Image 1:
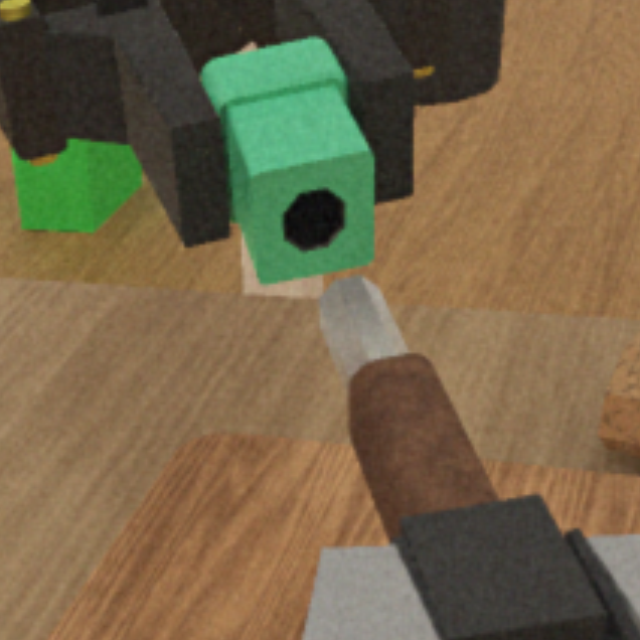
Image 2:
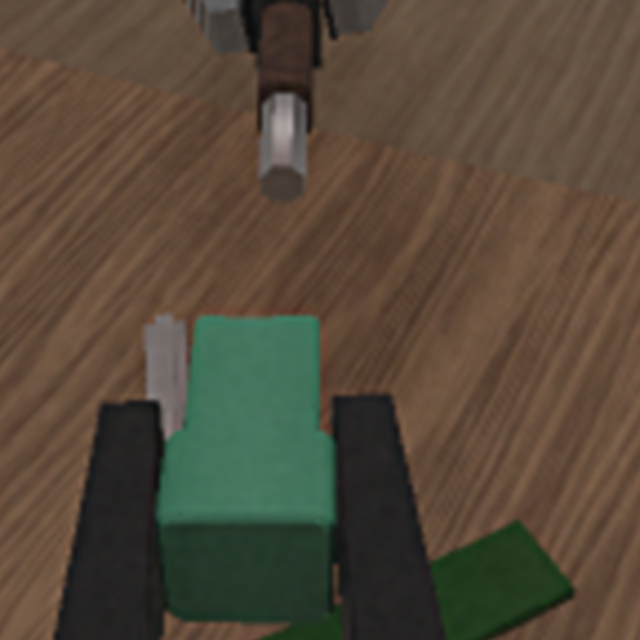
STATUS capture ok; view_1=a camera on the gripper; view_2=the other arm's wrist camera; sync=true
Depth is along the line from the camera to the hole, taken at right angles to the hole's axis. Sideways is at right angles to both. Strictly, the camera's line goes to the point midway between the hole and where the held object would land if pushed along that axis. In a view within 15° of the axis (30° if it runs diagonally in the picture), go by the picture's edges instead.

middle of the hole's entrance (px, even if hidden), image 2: (259, 363)
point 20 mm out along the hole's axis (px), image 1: (352, 309)
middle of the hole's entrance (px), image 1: (314, 220)
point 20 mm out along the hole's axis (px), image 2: (264, 254)
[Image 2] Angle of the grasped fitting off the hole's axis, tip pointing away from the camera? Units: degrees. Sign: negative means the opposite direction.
0
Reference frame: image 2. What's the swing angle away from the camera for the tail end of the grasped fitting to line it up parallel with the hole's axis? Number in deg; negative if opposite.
0
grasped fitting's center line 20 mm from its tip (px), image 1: (398, 420)
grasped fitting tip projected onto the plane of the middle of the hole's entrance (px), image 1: (293, 179)
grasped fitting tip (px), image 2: (282, 184)
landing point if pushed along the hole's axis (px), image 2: (276, 327)
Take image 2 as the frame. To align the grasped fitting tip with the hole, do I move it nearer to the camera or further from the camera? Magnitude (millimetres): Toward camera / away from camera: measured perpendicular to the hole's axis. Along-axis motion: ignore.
further, 5.3 mm
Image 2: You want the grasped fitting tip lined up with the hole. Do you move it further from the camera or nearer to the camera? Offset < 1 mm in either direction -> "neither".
further
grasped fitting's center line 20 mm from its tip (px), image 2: (285, 101)
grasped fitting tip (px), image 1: (347, 303)
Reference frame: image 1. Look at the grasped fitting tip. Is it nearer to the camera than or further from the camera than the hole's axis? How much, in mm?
nearer, 5.6 mm
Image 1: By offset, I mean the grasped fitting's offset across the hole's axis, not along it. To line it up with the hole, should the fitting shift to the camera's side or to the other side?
the other side
